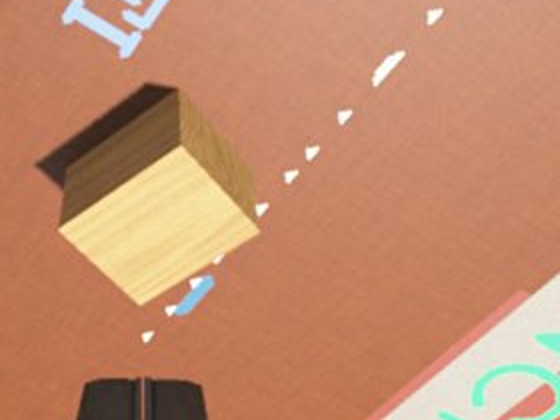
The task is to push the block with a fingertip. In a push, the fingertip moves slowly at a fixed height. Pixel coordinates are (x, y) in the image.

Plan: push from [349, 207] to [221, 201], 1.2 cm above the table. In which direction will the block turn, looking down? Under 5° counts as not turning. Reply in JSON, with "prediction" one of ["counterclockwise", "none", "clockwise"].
{"prediction": "none"}

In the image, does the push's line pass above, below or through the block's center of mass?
Through it

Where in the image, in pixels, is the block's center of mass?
[159, 198]

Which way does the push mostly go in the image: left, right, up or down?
left
